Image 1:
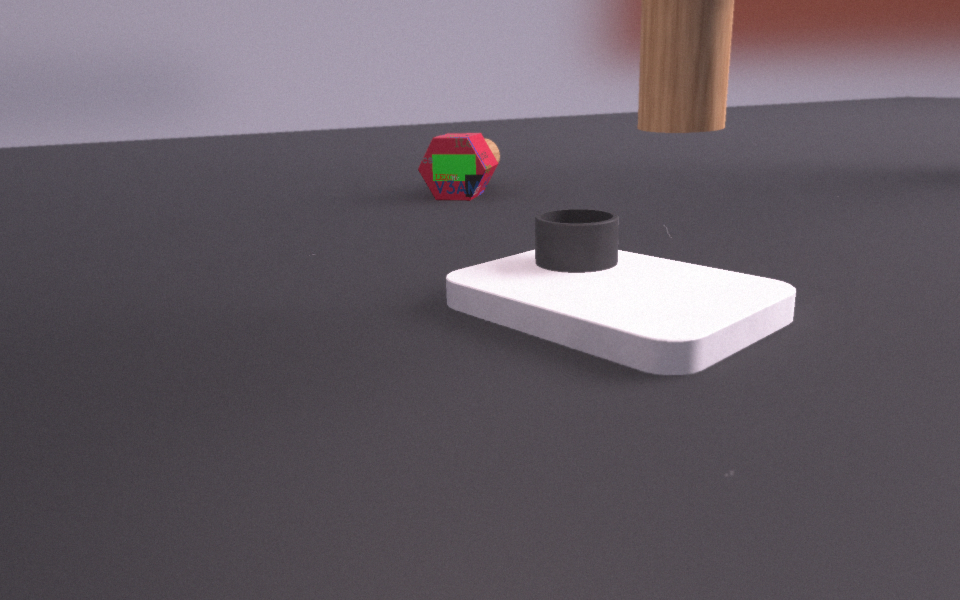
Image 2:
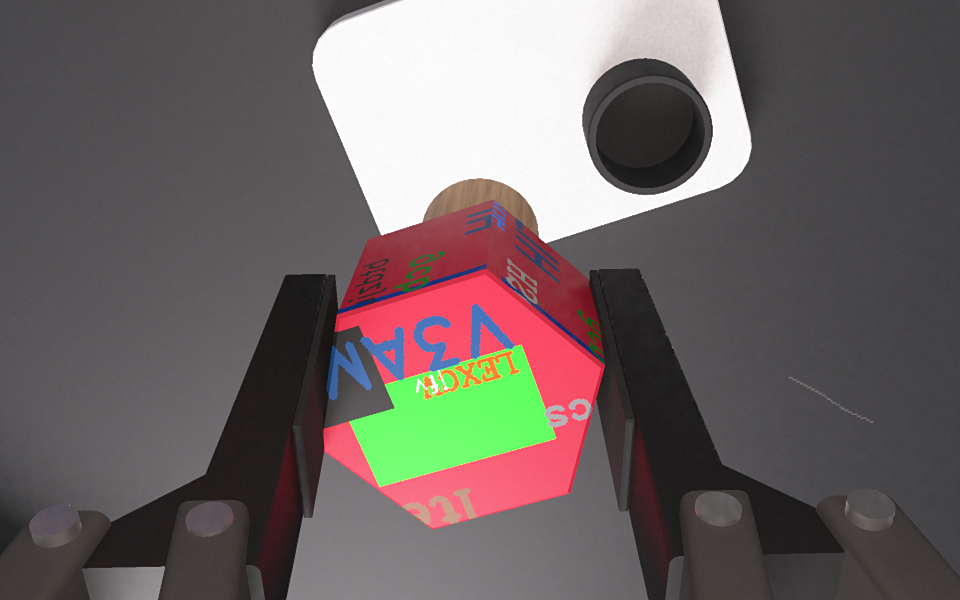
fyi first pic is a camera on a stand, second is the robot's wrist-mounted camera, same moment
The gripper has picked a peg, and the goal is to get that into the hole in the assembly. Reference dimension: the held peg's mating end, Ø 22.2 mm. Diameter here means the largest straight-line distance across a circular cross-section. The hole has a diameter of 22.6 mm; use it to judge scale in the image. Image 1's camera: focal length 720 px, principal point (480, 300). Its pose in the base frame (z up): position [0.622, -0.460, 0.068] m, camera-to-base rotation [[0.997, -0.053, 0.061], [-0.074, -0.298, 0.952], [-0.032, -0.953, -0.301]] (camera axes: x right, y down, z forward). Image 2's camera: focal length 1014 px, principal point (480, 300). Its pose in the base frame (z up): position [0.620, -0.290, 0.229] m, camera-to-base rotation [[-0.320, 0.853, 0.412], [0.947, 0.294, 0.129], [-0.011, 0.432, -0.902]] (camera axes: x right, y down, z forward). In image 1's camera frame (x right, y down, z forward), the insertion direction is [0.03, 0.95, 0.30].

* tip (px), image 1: (680, 127)
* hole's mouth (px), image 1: (576, 216)
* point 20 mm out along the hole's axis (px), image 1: (577, 151)
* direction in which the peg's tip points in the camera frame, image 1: [0.04, 0.94, 0.34]
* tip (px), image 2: (479, 234)
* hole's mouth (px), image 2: (650, 136)
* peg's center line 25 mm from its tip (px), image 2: (473, 287)
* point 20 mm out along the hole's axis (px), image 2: (664, 166)
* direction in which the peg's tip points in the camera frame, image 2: [0.04, -0.41, 0.91]
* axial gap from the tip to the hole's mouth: 28.3 mm
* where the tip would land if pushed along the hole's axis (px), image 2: (481, 185)
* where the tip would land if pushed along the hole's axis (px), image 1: (675, 232)

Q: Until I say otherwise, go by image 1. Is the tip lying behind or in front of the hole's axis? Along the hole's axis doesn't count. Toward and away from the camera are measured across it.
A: in front

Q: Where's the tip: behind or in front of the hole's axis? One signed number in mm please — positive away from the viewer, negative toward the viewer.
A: -23.2

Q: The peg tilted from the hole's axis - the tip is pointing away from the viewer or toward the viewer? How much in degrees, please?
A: 2° away

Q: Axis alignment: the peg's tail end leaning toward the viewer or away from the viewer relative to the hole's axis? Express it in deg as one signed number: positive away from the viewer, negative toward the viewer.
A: -2

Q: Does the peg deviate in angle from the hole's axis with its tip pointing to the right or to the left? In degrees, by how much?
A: 0°

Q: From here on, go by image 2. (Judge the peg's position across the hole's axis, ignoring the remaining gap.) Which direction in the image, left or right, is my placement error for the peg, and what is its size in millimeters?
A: Left, 36.7 mm
